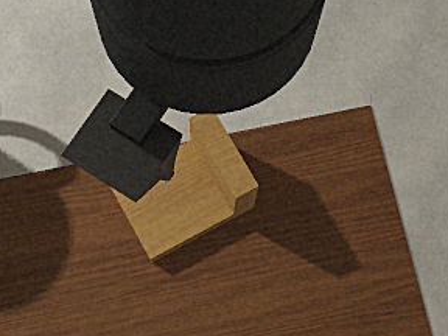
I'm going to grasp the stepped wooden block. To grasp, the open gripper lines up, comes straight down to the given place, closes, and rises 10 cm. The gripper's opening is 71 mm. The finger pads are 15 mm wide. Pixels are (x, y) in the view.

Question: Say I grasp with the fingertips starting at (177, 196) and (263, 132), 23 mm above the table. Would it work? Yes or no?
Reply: Yes
